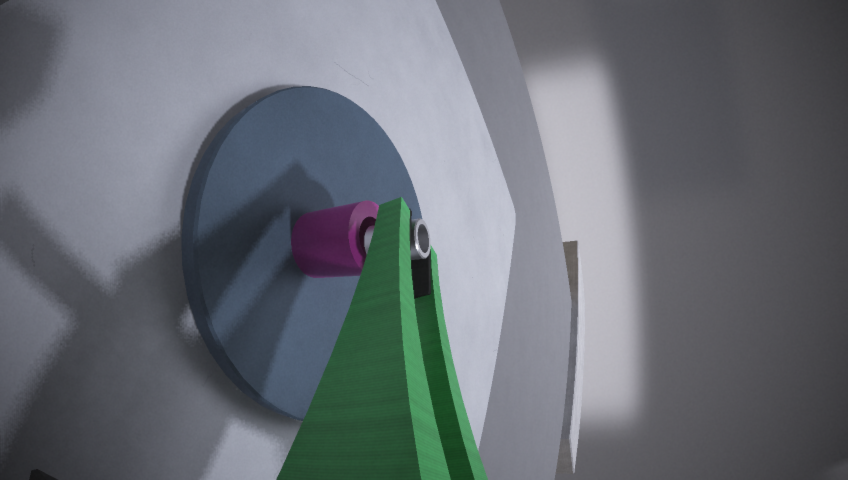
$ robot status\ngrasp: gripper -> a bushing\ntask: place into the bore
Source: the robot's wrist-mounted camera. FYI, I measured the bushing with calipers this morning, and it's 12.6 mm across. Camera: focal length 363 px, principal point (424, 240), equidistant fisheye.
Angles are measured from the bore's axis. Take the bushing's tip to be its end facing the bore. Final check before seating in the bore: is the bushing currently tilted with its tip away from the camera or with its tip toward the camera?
It is tilted with its tip 6° toward the camera.
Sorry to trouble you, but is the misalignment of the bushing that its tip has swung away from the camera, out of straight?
No
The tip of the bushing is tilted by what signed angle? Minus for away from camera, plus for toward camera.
+6°
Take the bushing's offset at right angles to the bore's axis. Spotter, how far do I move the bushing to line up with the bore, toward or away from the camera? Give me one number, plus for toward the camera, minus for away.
-3 mm
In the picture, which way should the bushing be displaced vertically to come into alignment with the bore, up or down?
Up
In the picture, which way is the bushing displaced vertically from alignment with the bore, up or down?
Down
